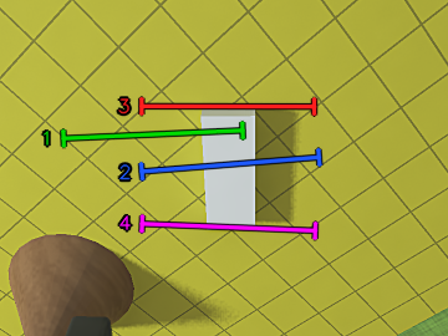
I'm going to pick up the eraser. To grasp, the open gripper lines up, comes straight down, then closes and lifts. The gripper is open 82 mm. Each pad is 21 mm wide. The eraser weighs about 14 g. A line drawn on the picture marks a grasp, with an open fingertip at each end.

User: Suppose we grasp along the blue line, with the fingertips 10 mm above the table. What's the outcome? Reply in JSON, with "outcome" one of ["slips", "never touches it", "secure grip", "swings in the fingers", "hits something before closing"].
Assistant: {"outcome": "secure grip"}
